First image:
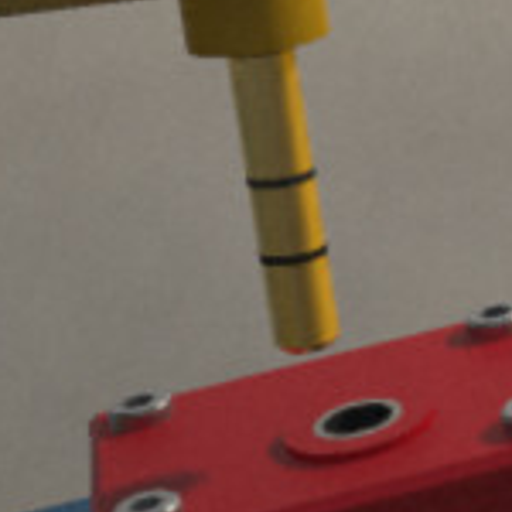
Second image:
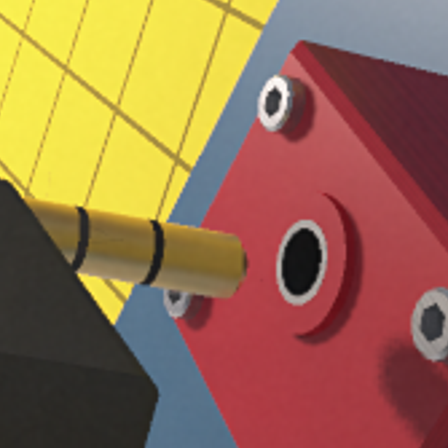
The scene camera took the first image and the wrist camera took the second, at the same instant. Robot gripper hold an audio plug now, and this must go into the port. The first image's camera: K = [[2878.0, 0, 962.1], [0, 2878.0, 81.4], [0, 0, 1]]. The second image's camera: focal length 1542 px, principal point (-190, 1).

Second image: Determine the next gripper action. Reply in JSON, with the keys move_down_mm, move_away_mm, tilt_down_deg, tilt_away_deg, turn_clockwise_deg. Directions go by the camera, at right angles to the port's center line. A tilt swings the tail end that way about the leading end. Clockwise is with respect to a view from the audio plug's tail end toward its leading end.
{"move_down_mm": -1.9, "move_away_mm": 2.2, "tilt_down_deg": -1, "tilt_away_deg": -6, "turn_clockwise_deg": 0}
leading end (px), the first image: (308, 346)
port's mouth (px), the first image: (357, 419)
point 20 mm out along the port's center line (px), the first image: (311, 227)
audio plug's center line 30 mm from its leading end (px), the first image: (258, 40)
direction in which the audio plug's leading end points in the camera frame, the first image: [0.10, 0.97, 0.23]
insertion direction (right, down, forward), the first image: [0.15, 0.94, 0.32]
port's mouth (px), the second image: (301, 262)
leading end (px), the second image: (237, 268)
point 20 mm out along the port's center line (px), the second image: (122, 225)
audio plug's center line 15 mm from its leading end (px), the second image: (92, 242)
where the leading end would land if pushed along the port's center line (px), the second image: (311, 283)
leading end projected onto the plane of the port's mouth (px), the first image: (327, 425)
